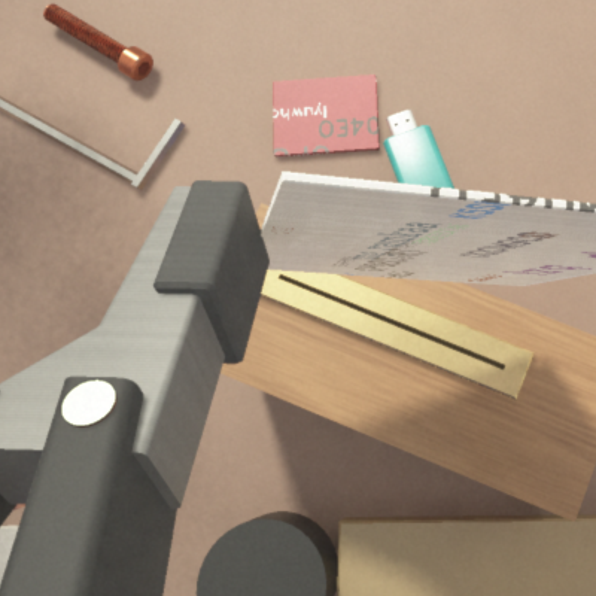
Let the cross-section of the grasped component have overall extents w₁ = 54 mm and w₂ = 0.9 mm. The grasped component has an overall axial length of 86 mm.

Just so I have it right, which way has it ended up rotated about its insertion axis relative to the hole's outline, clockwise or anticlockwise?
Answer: Anticlockwise
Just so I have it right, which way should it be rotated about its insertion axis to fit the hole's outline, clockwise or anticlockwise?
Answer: Clockwise
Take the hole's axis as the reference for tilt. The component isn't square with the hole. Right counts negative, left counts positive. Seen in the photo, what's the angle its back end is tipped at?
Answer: -18°
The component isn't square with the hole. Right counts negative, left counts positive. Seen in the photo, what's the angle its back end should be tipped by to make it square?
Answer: 18°
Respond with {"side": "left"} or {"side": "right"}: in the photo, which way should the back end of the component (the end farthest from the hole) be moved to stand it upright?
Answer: {"side": "left"}
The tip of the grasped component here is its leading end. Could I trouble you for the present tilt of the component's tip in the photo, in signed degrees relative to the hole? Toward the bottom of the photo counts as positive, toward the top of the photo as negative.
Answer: -5°
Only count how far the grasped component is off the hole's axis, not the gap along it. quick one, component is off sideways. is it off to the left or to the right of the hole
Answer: to the right
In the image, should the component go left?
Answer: Yes
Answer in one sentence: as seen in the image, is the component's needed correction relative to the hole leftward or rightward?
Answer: Its needed correction is leftward.
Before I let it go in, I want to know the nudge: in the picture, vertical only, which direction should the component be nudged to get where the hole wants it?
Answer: Down
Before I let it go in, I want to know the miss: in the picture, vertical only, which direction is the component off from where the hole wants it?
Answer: Up
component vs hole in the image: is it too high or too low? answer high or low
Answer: high
